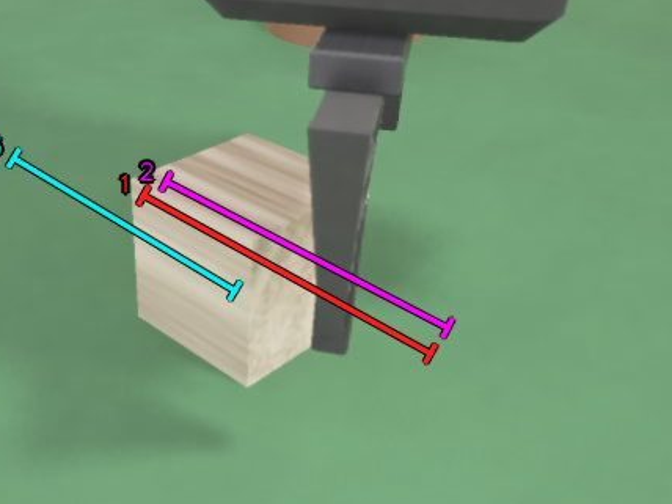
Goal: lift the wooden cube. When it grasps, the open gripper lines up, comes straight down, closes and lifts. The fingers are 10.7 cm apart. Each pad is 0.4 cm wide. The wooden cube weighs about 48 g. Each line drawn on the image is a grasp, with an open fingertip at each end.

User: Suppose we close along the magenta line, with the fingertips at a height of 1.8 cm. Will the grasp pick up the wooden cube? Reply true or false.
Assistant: true
